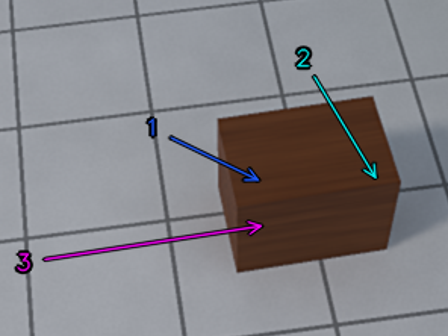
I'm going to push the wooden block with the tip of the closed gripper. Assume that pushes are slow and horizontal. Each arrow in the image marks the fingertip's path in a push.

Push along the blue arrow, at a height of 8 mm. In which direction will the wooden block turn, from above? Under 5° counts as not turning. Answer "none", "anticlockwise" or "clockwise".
anticlockwise
